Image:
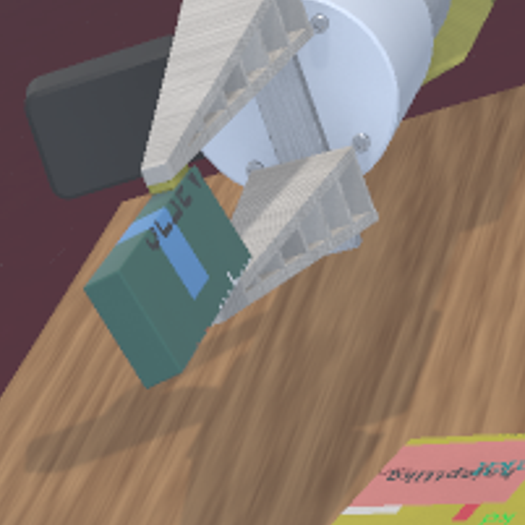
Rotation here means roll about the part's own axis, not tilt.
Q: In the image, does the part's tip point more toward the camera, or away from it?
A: toward
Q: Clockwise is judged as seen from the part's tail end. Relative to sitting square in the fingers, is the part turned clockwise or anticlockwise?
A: clockwise
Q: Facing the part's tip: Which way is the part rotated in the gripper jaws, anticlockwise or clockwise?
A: anticlockwise
